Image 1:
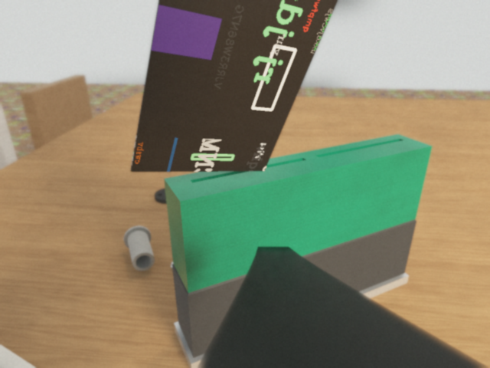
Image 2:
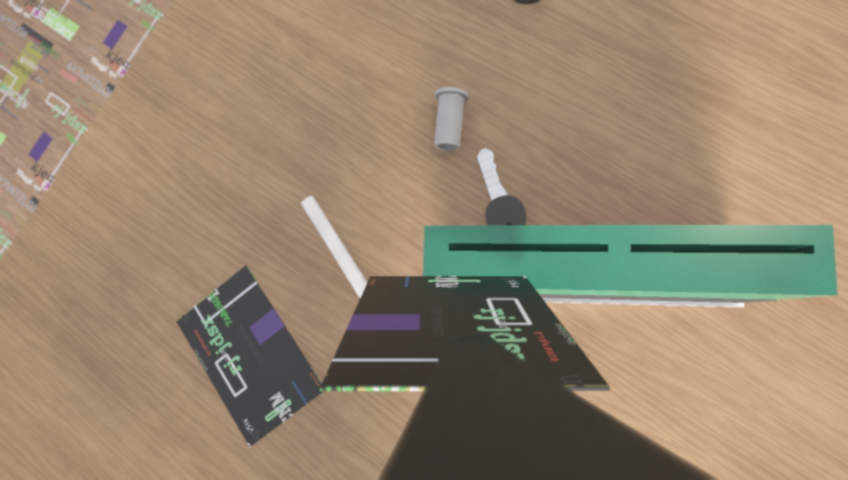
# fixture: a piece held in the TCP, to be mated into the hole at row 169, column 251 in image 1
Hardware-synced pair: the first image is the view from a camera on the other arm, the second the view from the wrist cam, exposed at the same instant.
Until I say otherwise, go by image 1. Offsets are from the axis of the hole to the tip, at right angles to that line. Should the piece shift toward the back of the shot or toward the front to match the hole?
Toward the back

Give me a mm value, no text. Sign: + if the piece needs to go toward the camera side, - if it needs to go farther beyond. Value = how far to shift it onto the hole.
-21.3

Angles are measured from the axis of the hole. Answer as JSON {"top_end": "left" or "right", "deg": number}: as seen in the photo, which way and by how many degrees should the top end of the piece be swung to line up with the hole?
{"top_end": "left", "deg": 18}

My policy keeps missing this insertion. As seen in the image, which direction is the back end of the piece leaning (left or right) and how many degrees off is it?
Right, 18 degrees

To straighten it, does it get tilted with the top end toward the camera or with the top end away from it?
Top away

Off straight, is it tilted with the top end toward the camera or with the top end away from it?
Top toward

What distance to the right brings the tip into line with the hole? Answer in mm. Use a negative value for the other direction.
19.6
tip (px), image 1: (203, 171)
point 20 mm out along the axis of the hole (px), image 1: (252, 125)
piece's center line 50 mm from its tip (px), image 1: (244, 40)
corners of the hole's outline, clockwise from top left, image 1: (190, 180), (302, 157), (306, 159), (192, 182)
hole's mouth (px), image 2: (526, 247)
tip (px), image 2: (447, 277)
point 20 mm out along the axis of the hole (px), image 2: (525, 239)
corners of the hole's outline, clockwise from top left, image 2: (448, 243), (608, 243), (608, 252), (448, 251)
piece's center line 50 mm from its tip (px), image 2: (455, 325)
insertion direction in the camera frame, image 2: [0.20, 0.13, 0.97]
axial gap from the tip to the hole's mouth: 8.9 mm
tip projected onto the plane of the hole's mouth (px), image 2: (451, 279)
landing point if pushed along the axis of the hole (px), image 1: (204, 192)

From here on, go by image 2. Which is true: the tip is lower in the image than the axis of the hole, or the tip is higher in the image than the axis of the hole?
lower

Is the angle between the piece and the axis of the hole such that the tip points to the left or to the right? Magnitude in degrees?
left, 11 degrees

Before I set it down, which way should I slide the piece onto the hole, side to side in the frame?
Right

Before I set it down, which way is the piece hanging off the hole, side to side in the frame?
Left
